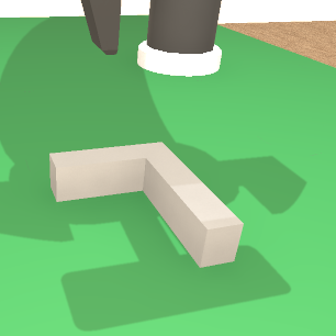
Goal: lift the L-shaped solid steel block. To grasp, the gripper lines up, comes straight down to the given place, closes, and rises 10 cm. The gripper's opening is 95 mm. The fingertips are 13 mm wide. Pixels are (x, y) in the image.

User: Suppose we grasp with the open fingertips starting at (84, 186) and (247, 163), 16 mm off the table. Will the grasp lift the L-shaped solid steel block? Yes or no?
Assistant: Yes
